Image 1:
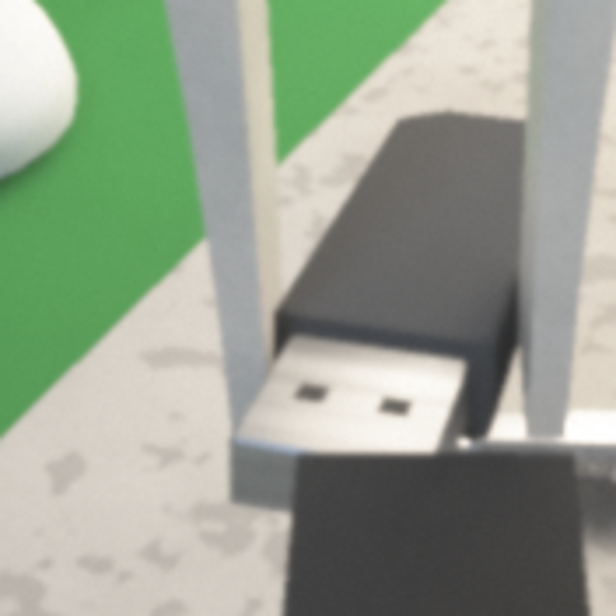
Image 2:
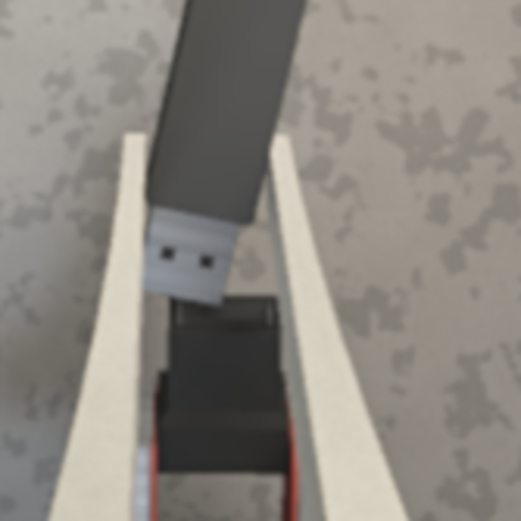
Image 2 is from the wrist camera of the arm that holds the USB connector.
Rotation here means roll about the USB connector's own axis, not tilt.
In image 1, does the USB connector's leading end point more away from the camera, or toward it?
toward
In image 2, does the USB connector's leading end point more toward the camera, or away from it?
away
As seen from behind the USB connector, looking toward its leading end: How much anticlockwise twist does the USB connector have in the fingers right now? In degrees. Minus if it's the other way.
2
